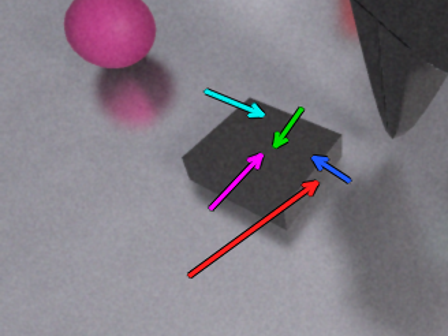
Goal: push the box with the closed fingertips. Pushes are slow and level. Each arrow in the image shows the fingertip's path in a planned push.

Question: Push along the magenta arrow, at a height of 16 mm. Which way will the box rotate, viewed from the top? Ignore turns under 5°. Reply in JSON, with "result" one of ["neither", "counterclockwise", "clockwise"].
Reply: {"result": "neither"}
